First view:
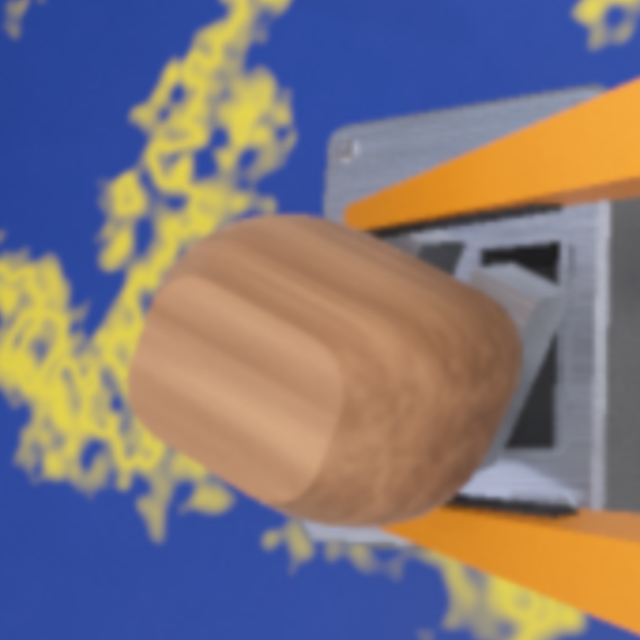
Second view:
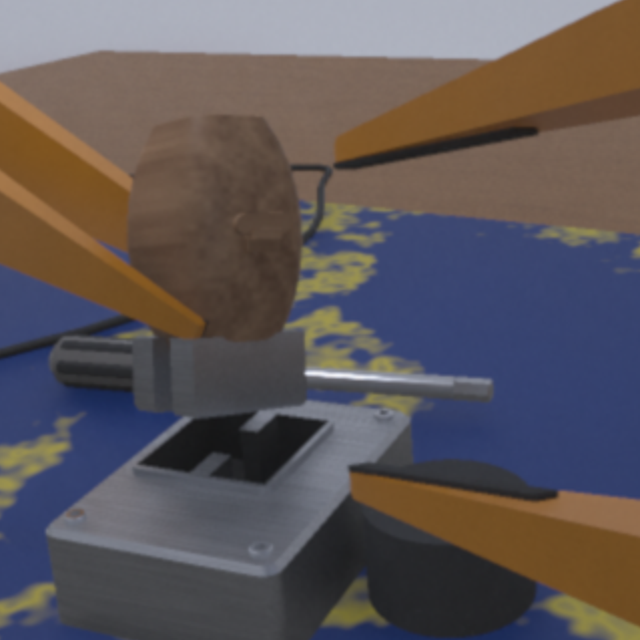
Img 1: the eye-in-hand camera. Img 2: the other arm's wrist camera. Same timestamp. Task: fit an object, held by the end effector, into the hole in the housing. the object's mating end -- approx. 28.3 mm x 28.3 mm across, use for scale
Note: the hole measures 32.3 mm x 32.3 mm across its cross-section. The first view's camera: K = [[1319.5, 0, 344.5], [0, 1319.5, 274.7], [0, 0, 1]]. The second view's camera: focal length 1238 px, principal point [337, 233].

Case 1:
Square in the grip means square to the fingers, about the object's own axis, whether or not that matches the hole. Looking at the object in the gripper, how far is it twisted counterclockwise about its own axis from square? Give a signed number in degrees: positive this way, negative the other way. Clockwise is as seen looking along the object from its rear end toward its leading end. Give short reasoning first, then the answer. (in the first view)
Across its leading end, its midline runs from [422, 414] to [489, 256]
Square in the fingers, that would run from [462, 425] to [448, 248]
So it's rolled about 29° clockwise
So: -29

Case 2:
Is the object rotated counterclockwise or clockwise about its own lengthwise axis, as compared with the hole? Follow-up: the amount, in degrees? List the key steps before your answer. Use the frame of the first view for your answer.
Across its leading end, its midline runs from [422, 414] to [489, 256]
Matched to the hole, that would run from [462, 425] to [448, 248]
So it's rolled about 29° clockwise
So: clockwise, 29°

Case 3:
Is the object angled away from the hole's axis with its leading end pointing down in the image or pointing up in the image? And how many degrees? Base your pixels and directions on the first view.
up, 13°

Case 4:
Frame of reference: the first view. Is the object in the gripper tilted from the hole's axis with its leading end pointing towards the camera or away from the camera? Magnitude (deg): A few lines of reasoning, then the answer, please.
Leading end at [455, 336]
50 mm back along its center line: [293, 374]
If it were straight, that would be at [256, 252]
The difference has a component of 68.0 px towards the camera
At about 6.5 px/mm, that's 68.0 / 6.5 = 10.5 mm
Its rear end leans asin(10.5 / 50) = 12° that way, so its leading end points away from the camera
So: away, 12°

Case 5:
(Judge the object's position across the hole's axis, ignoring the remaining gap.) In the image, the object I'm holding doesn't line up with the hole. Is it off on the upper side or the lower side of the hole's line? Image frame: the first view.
upper

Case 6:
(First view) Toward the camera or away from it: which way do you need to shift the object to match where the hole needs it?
Away

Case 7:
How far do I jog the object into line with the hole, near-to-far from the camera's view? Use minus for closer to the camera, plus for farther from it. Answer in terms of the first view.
+2.7 mm

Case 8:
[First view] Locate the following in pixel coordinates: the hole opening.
[463, 348]

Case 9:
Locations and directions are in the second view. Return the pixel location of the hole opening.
[235, 442]

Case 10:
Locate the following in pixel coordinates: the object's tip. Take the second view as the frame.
[220, 407]

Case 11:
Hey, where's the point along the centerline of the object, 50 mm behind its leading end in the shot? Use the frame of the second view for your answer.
[211, 184]

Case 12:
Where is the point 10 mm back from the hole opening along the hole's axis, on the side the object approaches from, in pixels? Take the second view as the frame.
[230, 401]

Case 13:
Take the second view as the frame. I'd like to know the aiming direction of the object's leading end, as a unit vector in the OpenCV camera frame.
[0.04, 1.00, -0.03]

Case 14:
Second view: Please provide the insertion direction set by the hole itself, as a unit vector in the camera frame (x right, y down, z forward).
[0.07, 0.96, 0.28]

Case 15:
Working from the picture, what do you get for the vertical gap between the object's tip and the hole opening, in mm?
8.0 mm

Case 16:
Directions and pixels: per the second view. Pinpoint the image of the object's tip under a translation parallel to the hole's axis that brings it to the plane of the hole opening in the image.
[223, 440]

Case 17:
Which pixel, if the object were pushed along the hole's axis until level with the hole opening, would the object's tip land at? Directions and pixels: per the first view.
[480, 347]

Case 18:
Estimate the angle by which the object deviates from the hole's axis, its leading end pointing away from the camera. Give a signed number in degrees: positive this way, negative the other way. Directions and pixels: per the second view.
-18

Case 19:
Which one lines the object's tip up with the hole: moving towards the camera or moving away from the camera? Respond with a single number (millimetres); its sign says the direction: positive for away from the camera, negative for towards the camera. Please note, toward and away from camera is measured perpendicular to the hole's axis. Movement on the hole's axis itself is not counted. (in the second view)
-1.5
